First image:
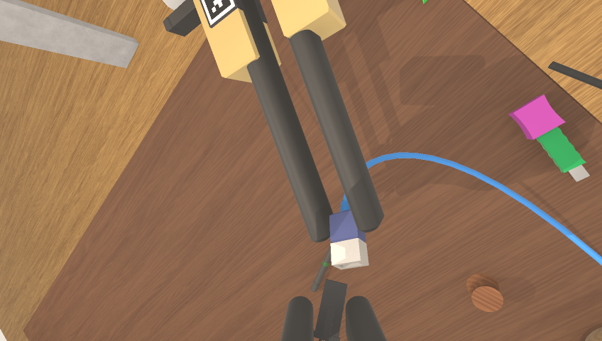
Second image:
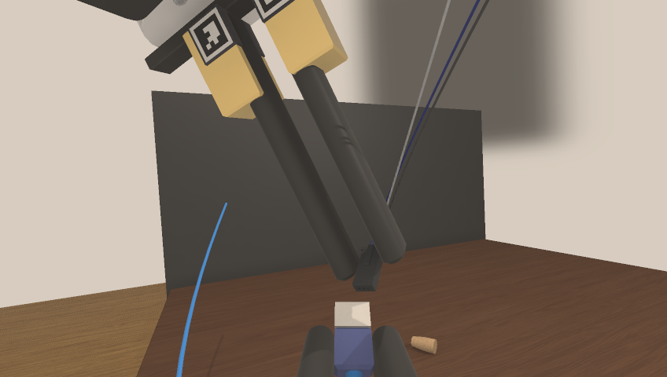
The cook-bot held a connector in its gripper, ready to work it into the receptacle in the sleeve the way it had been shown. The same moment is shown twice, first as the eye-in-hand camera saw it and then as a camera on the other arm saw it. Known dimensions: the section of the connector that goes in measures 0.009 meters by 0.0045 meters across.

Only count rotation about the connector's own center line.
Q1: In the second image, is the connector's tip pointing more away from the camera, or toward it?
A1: toward
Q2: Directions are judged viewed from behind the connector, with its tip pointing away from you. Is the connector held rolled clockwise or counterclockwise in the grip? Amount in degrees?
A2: 7° counterclockwise
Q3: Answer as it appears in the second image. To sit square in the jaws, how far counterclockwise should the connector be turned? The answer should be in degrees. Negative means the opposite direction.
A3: 7
